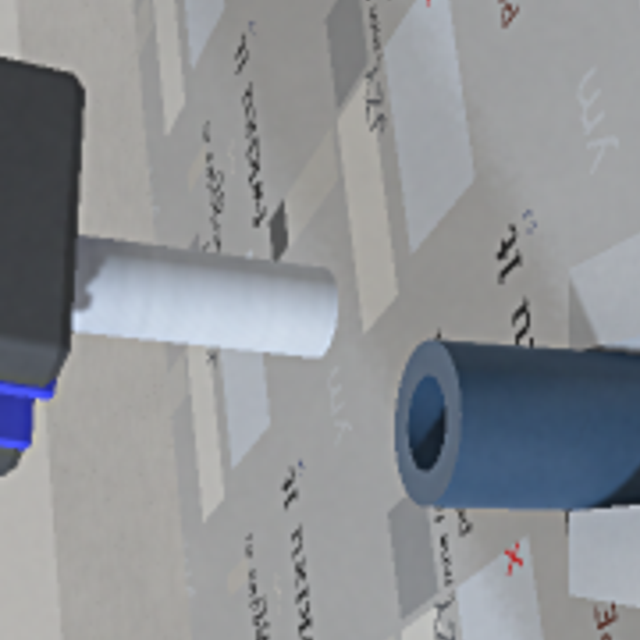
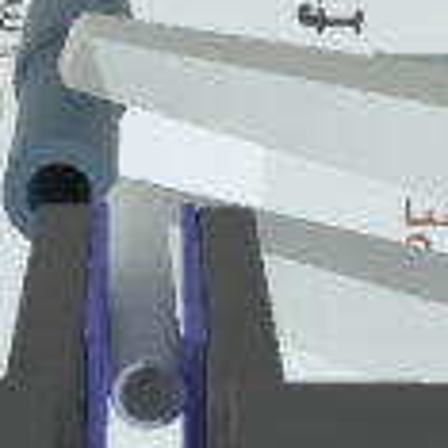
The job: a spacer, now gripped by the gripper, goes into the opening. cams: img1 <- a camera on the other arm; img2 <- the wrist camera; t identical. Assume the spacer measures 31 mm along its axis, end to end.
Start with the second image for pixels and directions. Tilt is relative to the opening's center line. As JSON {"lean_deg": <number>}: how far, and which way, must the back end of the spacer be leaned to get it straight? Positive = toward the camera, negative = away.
{"lean_deg": -2}
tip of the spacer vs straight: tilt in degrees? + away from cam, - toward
+2°
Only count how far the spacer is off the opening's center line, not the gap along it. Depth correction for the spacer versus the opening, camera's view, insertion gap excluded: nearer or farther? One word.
farther
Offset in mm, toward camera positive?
4.6 mm
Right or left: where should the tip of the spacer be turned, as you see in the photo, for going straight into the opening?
right
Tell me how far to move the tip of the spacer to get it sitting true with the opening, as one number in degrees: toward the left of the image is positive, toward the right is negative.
-2°
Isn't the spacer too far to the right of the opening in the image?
Yes
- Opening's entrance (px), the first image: [426, 423]
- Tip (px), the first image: [320, 312]
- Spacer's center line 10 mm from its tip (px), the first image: [178, 295]
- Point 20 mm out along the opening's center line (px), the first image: [161, 410]
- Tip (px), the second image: [134, 207]
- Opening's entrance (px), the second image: [59, 194]
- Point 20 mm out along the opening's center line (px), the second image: [46, 298]
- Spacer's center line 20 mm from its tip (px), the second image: [143, 317]
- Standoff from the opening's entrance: 10.6 mm
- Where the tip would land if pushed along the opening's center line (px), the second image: [135, 157]
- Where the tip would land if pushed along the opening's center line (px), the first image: [462, 323]
